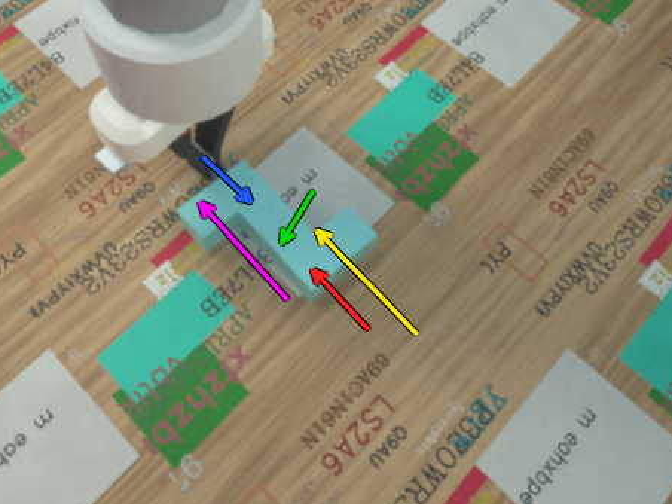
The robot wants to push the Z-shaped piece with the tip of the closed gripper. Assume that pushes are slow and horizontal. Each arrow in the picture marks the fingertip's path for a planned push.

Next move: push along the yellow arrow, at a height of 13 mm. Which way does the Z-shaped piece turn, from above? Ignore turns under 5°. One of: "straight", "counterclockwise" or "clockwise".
counterclockwise
